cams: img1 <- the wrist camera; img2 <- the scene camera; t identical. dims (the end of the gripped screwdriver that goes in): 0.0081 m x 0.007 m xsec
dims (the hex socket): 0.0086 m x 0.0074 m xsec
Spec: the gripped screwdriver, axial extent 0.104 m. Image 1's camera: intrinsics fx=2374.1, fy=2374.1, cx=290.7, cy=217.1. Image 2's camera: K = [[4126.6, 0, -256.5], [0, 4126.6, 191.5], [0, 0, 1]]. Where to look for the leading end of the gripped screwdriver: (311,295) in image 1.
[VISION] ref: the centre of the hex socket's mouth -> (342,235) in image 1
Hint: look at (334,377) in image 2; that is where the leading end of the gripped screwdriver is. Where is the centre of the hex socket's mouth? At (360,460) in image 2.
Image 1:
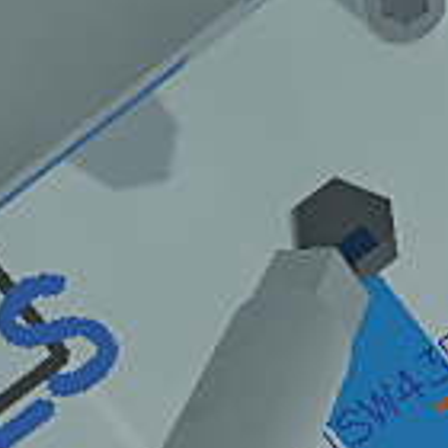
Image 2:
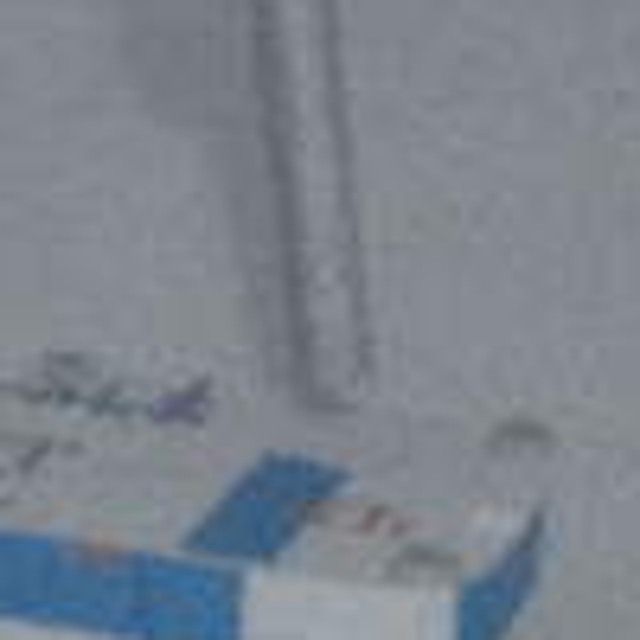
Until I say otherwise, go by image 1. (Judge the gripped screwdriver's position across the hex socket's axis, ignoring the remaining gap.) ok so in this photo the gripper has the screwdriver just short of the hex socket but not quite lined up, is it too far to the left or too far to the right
too far to the left
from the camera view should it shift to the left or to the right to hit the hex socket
to the right
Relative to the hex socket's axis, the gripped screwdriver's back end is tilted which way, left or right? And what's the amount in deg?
left, 7°
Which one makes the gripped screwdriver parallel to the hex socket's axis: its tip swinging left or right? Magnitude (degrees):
left, 7°
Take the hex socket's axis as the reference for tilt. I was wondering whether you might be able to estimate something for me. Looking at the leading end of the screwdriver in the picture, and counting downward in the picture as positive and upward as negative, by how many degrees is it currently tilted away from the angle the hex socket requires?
-6°
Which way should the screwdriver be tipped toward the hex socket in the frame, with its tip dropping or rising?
dropping
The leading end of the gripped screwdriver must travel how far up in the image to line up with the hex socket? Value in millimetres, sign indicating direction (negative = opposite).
2.4
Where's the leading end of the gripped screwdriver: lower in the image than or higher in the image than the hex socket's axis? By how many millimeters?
lower, 2.4 mm
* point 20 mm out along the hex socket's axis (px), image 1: (336,300)
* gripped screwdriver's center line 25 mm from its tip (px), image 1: (245,439)
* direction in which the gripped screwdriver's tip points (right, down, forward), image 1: [0.16, -0.30, 0.94]
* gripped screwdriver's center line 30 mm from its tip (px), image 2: (301,88)
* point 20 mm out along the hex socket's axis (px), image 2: (371,271)
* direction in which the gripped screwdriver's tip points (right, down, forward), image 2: [0.14, 0.96, 0.23]
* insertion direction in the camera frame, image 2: [-0.01, 0.96, 0.28]
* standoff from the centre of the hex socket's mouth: 8.6 mm
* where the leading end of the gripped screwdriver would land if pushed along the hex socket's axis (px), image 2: (329,457)
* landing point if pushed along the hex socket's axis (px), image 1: (315,268)
